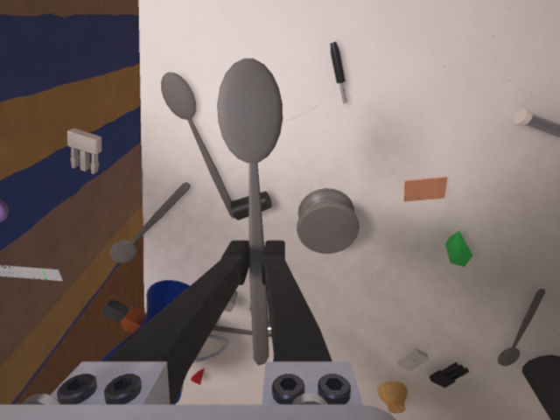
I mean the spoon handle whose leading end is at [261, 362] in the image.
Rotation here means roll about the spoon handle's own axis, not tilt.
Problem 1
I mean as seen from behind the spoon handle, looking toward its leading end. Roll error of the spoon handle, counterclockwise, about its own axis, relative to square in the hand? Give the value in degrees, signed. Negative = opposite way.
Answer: 21.0

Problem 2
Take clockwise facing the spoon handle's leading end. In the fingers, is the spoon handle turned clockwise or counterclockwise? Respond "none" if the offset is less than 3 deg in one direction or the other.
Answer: Clockwise

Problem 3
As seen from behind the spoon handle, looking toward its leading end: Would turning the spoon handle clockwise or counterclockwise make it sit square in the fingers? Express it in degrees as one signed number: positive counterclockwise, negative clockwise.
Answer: -21.0

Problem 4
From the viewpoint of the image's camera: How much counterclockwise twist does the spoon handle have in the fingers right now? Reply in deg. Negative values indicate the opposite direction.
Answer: 21.0
